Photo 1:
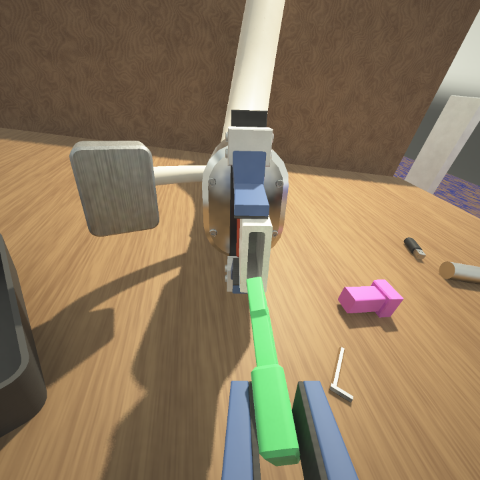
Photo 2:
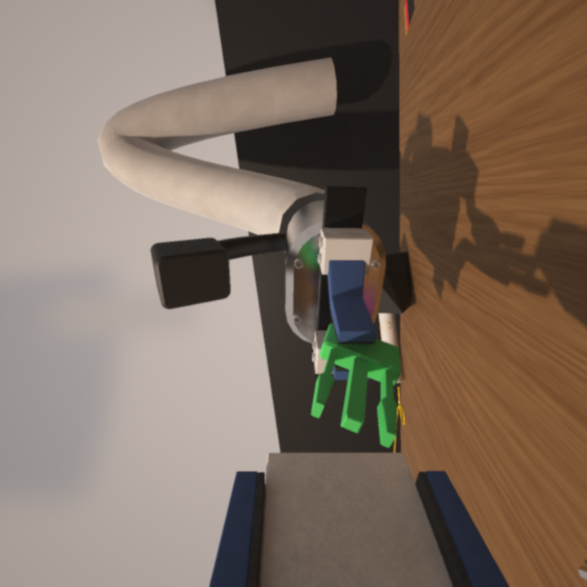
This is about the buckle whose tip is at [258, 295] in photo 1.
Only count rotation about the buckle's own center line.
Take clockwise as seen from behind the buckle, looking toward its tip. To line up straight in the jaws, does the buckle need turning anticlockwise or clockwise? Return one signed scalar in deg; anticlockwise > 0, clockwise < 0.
-13.0
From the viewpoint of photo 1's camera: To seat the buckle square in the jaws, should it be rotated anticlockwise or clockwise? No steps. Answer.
clockwise
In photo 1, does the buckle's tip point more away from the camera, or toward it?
away
